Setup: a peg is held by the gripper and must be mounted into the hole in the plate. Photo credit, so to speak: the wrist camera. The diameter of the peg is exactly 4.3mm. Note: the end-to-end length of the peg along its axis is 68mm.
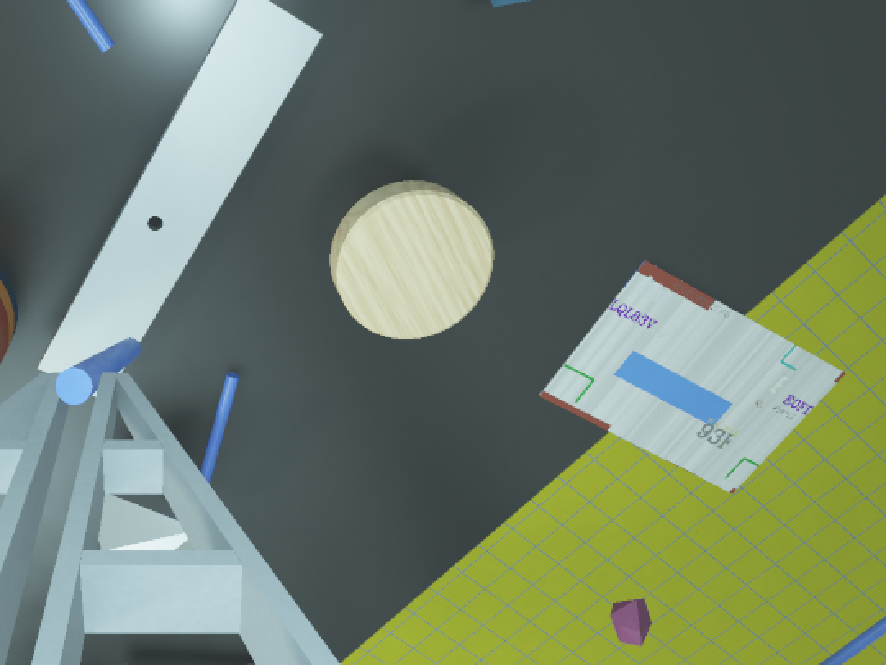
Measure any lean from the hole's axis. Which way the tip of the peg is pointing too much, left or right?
It points too much to the right.
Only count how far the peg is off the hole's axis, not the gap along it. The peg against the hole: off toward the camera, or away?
away
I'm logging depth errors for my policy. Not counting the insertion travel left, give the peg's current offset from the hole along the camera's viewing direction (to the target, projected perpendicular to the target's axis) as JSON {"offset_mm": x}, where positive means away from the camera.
{"offset_mm": 2.2}
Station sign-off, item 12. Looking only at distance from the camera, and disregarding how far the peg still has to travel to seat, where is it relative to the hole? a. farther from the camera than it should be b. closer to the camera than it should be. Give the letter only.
a
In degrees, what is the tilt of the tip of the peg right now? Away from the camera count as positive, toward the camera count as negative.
+19.7°
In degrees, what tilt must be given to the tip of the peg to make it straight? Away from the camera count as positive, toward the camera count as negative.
-19.7°
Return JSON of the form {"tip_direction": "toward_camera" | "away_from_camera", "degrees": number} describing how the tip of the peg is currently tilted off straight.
{"tip_direction": "away_from_camera", "degrees": 19.7}
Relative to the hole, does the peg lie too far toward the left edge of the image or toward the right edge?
It lies too far toward the left edge.
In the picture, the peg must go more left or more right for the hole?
More right
